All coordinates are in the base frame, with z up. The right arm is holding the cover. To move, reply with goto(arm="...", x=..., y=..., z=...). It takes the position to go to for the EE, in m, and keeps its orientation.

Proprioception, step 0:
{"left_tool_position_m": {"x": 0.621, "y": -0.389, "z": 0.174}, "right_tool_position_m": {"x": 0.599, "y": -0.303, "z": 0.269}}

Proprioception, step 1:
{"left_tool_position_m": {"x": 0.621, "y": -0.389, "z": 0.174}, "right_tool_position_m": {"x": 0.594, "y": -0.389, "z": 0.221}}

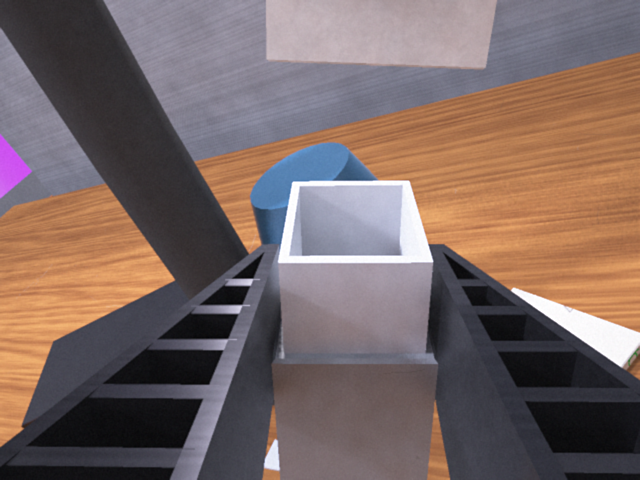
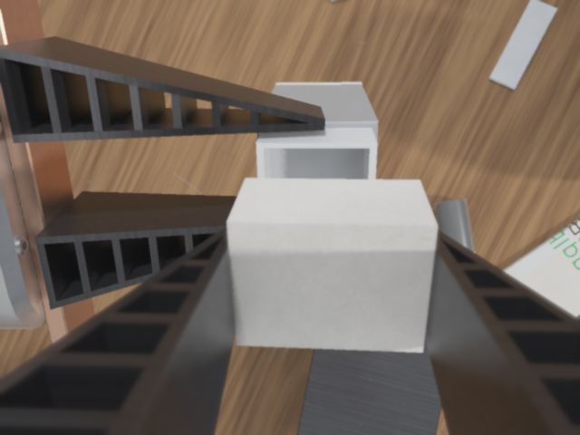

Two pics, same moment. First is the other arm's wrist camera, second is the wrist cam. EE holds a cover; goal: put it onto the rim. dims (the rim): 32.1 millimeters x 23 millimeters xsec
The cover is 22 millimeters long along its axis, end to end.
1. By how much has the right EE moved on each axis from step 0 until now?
{"x": -0.005, "y": -0.086, "z": -0.048}
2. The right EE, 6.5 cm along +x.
goto(arm="right", x=0.659, y=-0.389, z=0.221)
